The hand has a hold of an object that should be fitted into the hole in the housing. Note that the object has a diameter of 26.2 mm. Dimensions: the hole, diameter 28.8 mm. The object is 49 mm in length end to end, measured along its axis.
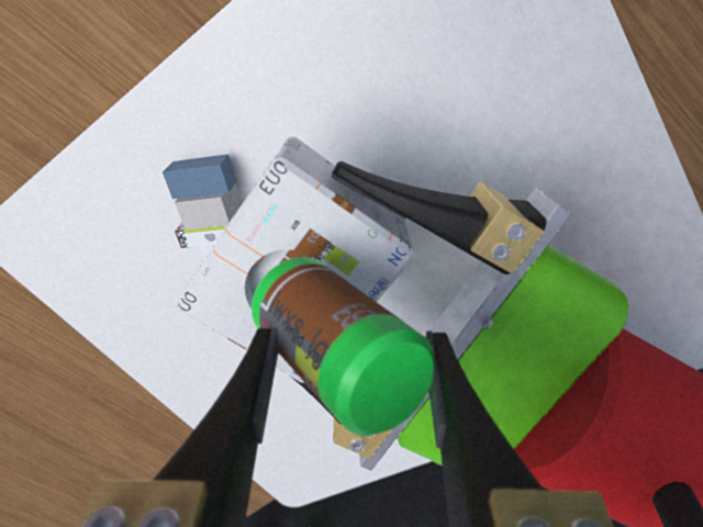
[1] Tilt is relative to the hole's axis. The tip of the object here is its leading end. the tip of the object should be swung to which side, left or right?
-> right

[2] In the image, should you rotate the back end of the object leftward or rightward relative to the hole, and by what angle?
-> Leftward, 31°

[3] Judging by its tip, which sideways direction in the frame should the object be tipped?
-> Right

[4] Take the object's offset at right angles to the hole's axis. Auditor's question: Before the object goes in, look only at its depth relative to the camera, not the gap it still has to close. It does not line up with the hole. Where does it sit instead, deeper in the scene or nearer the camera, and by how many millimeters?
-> Nearer the camera, 6.8 mm

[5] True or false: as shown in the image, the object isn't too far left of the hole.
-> True
